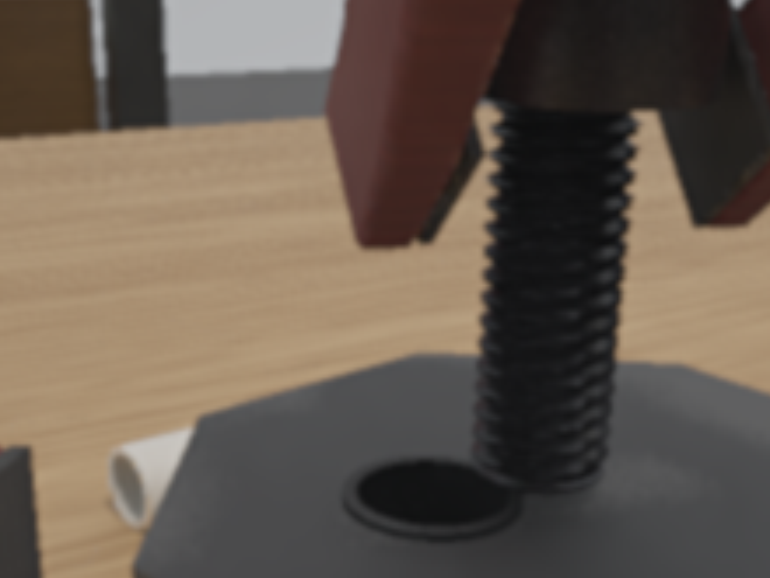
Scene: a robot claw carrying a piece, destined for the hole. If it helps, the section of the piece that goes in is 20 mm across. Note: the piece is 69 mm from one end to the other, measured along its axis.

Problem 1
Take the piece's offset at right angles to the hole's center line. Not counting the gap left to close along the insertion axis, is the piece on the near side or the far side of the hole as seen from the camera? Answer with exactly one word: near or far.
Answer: far

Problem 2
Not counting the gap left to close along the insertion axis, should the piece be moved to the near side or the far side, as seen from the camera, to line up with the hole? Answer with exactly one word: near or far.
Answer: near

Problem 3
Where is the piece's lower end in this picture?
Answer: (537, 467)

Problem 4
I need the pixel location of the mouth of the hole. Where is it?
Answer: (433, 491)

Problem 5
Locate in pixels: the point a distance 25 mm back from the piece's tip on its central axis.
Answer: (551, 298)

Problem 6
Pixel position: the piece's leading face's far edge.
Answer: (537, 441)

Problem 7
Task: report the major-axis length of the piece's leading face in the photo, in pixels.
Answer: 127

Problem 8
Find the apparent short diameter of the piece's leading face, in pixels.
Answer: 52

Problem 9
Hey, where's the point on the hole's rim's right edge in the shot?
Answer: (511, 496)

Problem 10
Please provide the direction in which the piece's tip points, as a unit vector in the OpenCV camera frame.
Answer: [-0.05, 0.91, 0.40]

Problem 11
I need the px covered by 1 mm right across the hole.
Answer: 7.2

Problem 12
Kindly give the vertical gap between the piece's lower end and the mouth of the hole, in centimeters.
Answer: 0.17

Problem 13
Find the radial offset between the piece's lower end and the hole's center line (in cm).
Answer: 1.59
